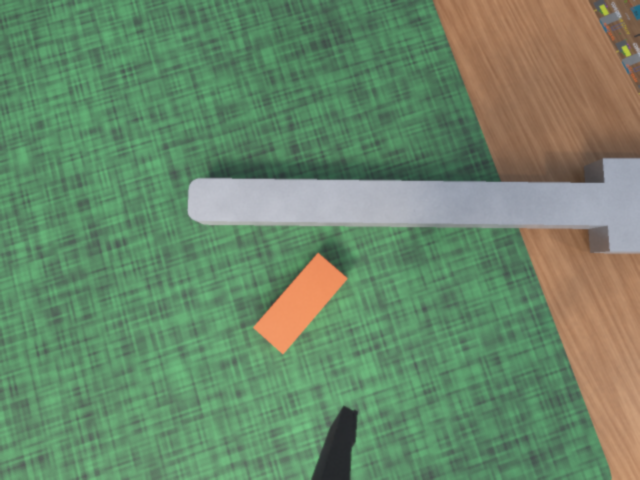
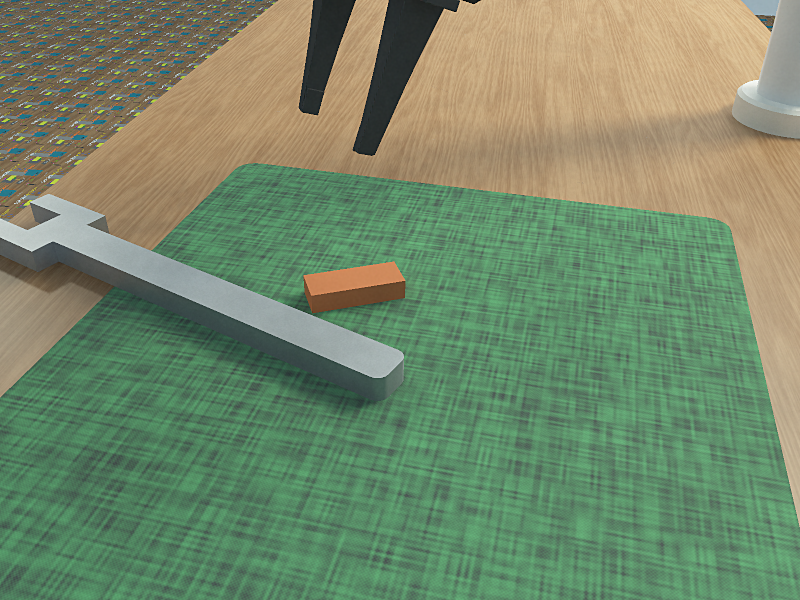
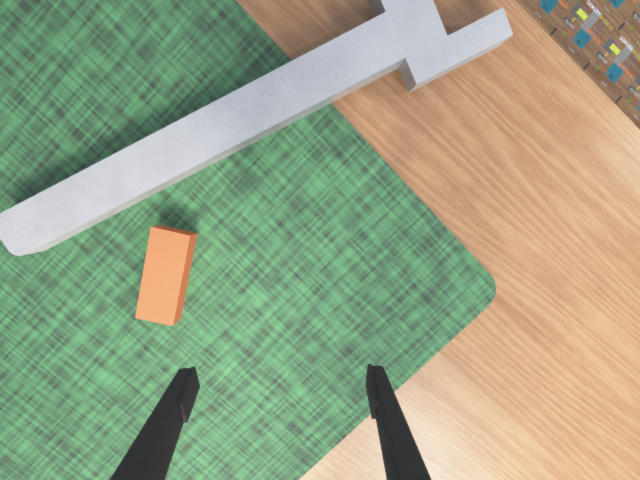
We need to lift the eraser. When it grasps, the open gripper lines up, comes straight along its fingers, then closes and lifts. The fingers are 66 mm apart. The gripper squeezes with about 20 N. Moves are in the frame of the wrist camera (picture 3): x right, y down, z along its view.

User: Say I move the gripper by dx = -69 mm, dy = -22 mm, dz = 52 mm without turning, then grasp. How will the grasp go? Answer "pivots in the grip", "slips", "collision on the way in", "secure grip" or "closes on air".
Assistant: secure grip

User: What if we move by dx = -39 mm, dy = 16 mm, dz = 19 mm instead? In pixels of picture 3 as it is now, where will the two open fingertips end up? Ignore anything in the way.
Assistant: [128, 392] and [275, 390]

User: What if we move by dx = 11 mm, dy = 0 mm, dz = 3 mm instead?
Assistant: [229, 372] and [392, 370]

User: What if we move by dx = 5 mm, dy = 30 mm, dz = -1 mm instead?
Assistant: [209, 454] and [378, 450]

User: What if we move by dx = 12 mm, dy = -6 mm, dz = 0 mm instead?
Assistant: [229, 360] and [396, 358]
